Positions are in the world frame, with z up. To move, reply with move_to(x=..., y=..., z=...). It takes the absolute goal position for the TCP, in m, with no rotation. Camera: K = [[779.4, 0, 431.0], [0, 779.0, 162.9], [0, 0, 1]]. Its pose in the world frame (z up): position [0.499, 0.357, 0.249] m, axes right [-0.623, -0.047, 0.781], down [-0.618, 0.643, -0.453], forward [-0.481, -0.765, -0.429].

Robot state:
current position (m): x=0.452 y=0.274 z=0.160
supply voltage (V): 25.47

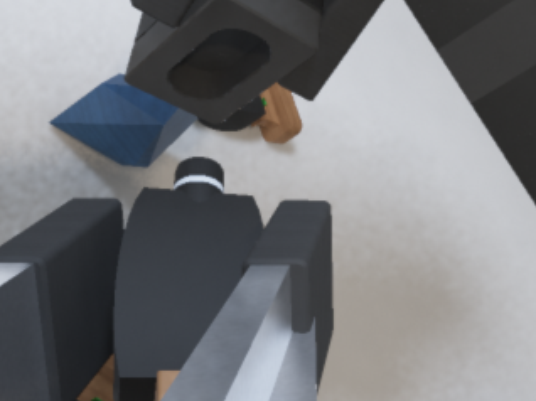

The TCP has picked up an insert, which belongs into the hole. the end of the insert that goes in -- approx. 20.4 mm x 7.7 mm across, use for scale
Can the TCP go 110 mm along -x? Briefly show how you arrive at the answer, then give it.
Now at x=0.452 y=0.274 z=0.160
Move by x=-0.110 y=0.000 z=0.000
x: 0.452 - 0.110 = 0.342
y: 0.274 + 0.000 = 0.274
z: 0.160 + 0.000 = 0.160
Final answer: move_to(x=0.342, y=0.274, z=0.160)

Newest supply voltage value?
25.47 V

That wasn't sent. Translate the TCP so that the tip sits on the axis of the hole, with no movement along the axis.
move_to(x=0.456, y=0.276, z=0.166)
